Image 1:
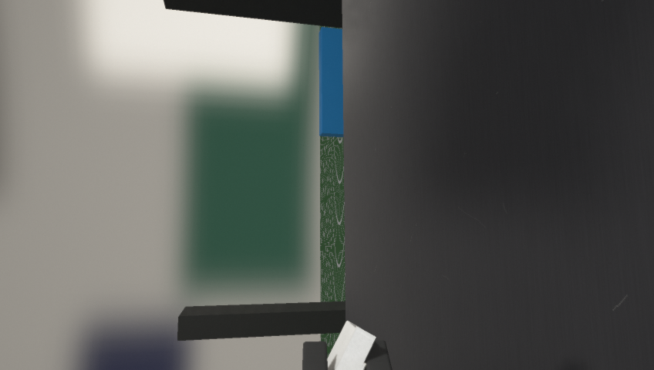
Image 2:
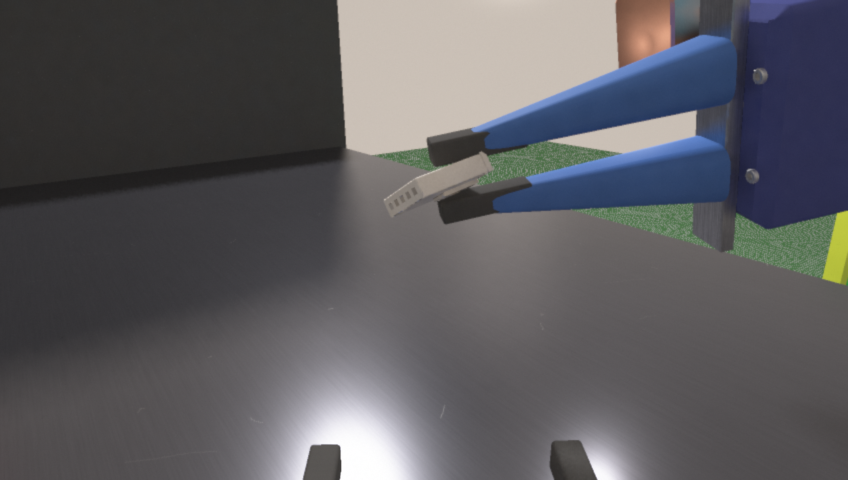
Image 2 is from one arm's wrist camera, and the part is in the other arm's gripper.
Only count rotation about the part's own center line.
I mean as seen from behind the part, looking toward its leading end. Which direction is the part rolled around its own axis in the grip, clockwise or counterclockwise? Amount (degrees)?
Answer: Clockwise, 29°
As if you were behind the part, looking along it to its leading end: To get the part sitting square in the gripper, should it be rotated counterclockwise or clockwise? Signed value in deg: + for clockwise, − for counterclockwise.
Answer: -29
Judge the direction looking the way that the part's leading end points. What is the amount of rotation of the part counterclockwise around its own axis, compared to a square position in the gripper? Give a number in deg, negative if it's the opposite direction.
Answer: -29
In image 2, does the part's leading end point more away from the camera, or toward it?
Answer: Toward
